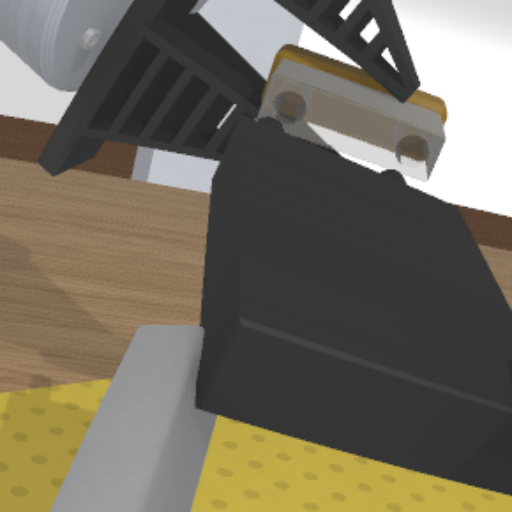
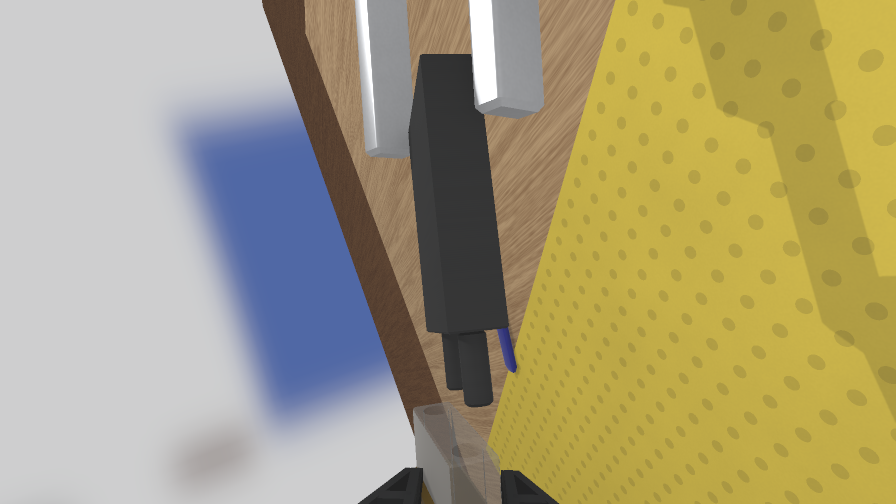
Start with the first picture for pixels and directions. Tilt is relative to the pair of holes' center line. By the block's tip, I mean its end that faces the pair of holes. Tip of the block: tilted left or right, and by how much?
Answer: Left by 10°

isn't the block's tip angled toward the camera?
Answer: yes

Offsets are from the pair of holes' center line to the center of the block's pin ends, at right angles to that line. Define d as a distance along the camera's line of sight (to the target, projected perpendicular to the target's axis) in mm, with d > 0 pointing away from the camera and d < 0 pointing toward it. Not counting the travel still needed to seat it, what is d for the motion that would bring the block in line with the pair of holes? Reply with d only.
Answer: -3.4

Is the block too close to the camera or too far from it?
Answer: Too far

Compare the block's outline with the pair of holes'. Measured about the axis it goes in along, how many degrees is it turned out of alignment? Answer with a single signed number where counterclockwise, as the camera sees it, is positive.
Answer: -7 degrees

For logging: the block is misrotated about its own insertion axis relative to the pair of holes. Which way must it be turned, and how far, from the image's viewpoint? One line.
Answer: counterclockwise 7 degrees

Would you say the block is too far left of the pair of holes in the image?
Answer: Yes

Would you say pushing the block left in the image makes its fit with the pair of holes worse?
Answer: Yes

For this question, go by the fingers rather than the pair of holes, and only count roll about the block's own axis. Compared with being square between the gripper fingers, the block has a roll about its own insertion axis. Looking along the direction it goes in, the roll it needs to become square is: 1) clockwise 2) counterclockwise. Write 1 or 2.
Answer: 2

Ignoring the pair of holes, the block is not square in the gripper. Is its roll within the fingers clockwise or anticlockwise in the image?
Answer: Clockwise

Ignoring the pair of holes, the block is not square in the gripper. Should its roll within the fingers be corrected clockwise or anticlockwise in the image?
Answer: Anticlockwise
